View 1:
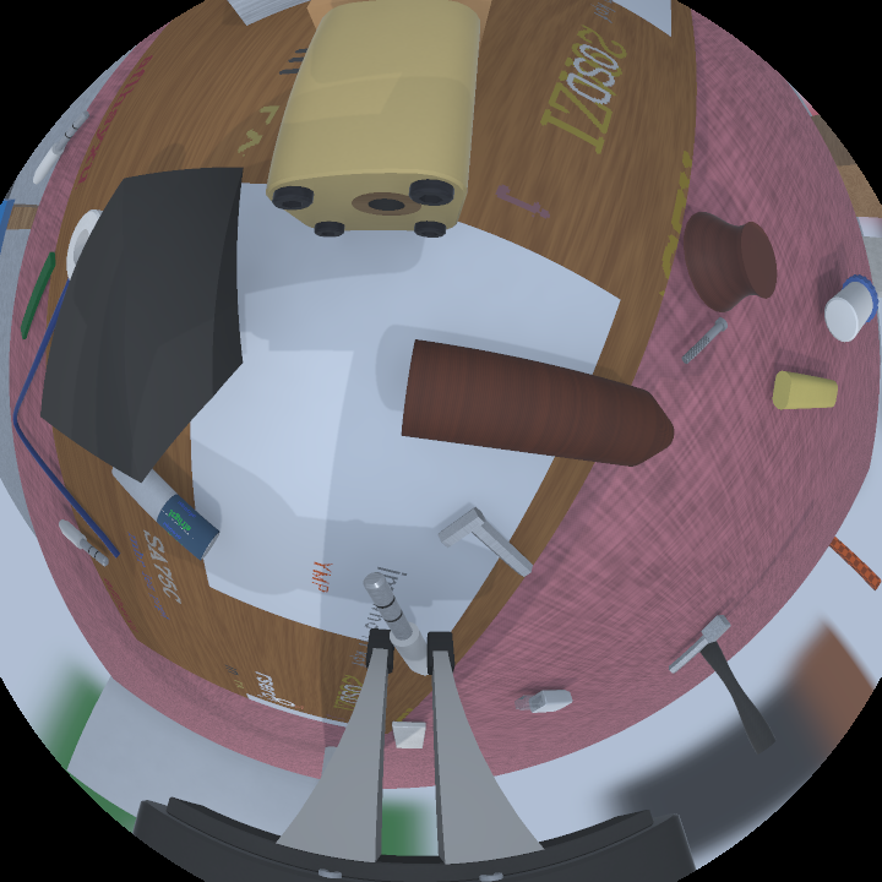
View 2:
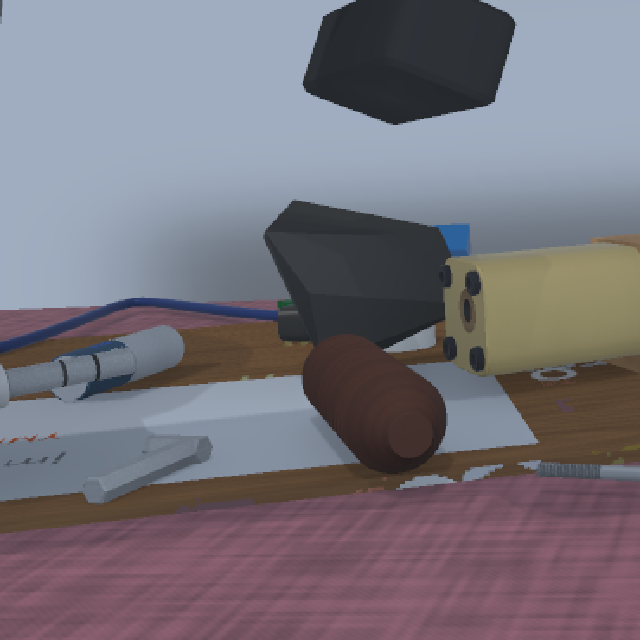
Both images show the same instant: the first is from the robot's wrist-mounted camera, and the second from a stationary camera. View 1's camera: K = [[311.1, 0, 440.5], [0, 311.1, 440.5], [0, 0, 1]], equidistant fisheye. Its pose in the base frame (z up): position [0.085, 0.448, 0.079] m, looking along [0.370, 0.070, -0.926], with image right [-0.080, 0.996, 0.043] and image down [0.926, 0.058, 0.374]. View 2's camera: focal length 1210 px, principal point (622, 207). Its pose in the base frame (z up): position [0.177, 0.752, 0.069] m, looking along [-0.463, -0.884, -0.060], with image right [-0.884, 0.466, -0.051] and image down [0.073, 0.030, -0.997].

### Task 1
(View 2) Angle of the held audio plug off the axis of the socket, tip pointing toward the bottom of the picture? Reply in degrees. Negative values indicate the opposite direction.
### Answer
-3.9
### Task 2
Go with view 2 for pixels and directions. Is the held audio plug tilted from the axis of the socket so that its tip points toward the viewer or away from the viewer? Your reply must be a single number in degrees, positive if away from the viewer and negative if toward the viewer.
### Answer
16.2
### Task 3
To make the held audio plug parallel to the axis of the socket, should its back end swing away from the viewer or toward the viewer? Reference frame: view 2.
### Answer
away
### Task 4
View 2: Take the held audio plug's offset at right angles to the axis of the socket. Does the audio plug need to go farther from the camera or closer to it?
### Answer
Closer to the camera, by 2.3 mm.
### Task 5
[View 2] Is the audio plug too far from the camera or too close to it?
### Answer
Too far from the camera, by 2.3 mm.
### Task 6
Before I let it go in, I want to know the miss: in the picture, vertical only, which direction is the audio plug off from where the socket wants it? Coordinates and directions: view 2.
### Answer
Down
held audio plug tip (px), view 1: (372, 578)
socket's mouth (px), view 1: (386, 204)
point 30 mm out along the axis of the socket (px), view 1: (374, 365)
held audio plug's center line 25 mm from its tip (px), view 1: (399, 626)
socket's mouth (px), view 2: (467, 310)
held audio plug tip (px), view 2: (132, 359)
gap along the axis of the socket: 85.9 mm
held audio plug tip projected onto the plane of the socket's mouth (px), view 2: (465, 319)
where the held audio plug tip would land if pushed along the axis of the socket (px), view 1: (377, 209)
